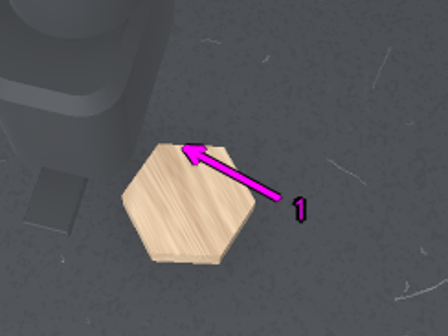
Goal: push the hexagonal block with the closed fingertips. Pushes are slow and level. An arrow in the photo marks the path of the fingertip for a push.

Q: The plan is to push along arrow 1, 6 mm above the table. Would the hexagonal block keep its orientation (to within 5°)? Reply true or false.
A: false
